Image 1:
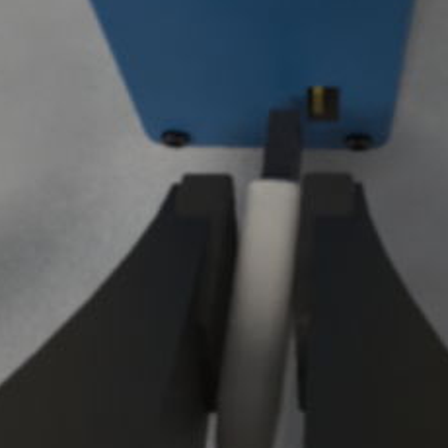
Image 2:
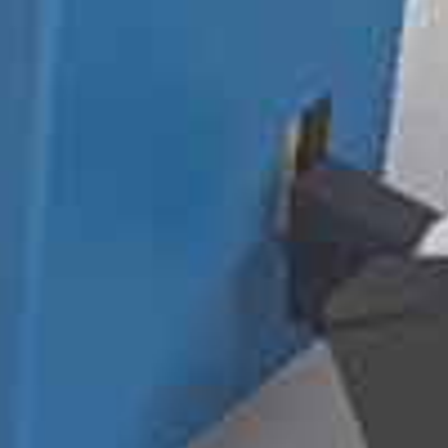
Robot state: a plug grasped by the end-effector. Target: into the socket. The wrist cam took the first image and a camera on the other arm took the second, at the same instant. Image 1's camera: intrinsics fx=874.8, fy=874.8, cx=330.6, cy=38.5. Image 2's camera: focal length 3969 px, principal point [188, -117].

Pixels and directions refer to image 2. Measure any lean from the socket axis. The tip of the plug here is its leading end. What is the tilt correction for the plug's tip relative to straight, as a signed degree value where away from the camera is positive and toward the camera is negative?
-5°
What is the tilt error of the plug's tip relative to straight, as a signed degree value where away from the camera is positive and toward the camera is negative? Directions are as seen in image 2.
+5°
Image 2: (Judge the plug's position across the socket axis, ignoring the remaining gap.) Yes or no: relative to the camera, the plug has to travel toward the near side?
No
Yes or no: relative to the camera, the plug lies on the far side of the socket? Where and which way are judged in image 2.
No
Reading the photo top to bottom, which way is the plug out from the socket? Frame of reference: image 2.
Toward the bottom
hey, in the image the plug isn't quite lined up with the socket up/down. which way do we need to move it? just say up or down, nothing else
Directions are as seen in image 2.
up
